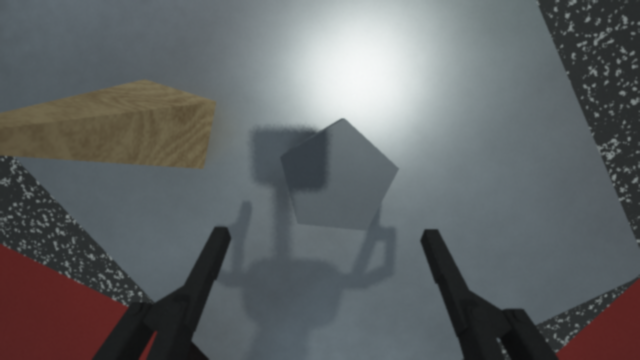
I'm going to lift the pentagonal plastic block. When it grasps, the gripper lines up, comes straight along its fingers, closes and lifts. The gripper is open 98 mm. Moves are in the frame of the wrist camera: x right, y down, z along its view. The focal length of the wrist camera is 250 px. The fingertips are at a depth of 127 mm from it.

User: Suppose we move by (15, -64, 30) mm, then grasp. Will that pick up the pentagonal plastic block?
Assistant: No

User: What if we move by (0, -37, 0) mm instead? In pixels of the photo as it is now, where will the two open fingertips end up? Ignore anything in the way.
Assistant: (229, 161) and (422, 162)

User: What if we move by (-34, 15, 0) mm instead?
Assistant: (163, 262) and (354, 265)

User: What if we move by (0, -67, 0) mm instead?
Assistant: (229, 102) and (422, 102)
